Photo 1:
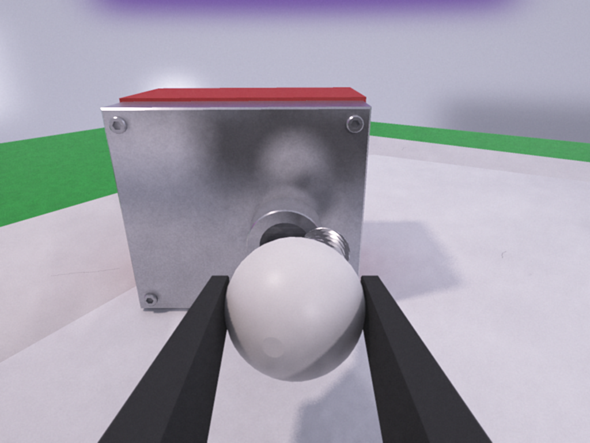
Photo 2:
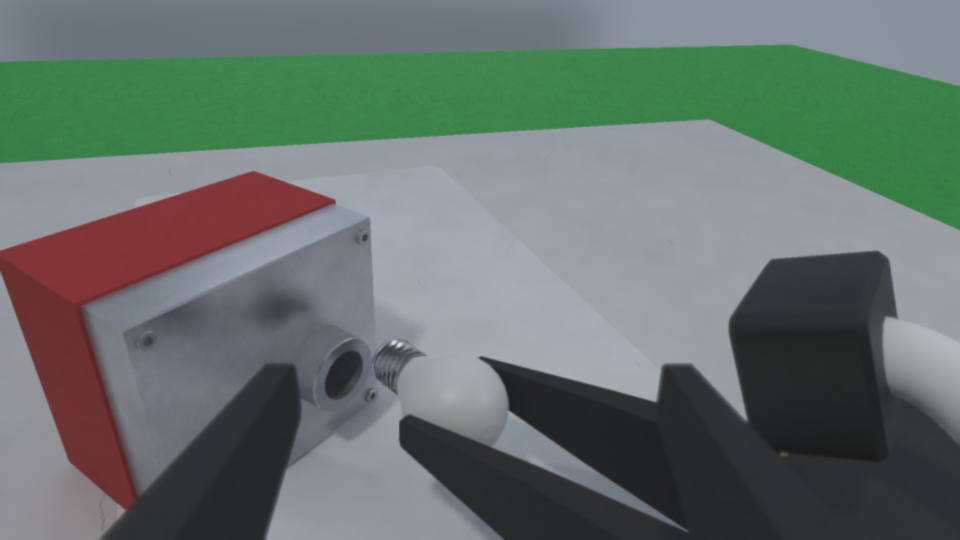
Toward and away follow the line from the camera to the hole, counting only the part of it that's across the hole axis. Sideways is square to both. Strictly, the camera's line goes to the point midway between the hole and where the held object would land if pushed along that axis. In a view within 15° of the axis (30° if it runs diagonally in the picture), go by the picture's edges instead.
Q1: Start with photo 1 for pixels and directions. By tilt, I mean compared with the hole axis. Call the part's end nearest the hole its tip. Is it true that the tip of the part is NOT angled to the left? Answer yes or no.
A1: yes
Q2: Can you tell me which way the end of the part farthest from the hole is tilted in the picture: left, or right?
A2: Left
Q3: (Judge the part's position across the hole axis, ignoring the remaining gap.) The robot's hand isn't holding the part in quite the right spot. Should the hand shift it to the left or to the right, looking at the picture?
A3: It should shift it to the left.
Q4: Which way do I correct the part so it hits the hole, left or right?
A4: left
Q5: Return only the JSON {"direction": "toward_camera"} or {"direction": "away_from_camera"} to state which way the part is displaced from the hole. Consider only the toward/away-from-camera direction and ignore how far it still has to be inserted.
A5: {"direction": "toward_camera"}
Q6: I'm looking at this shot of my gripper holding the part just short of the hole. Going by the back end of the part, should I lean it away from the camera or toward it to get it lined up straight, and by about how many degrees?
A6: Away from the camera, 7°
